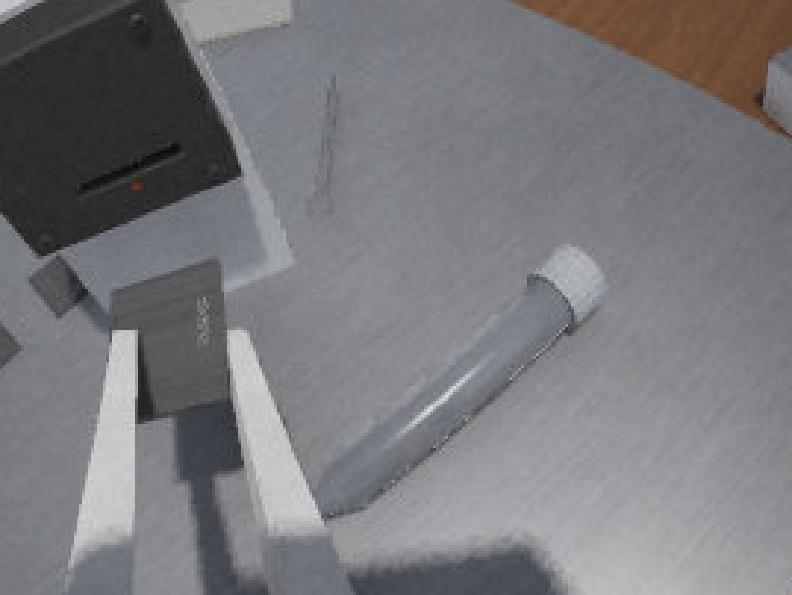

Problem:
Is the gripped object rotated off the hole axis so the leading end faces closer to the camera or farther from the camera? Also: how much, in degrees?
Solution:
Closer, 2°
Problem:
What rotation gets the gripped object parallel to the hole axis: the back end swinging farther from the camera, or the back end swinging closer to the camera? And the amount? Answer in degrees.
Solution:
Closer, 2°
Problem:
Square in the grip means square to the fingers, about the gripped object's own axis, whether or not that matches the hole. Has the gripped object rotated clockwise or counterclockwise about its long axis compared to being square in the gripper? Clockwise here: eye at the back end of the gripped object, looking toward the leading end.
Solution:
Counterclockwise
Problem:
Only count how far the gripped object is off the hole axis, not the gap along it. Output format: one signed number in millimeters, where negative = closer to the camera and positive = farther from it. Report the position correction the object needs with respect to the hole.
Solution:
-7
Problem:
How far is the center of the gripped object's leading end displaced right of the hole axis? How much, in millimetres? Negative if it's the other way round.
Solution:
4
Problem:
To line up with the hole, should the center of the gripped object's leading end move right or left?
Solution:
Left
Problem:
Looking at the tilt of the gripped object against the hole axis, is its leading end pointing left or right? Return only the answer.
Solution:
Right
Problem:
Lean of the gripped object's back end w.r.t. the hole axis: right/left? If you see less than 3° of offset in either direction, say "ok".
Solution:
Left
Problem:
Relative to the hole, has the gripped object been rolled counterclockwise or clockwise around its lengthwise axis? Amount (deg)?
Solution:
Counterclockwise, 3°
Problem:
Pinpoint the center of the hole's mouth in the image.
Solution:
(128, 171)
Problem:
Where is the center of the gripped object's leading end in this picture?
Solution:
(164, 276)
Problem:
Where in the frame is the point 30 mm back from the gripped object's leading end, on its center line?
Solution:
(167, 405)
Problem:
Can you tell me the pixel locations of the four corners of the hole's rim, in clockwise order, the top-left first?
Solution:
(75, 188), (177, 145), (182, 155), (81, 197)
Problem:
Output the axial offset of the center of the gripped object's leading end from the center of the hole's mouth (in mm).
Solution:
26 mm
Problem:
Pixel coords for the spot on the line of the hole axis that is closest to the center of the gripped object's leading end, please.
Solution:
(142, 255)
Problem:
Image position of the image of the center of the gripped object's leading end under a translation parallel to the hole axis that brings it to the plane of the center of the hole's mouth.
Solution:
(148, 192)
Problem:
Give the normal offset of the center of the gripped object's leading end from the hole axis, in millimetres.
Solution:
8 mm
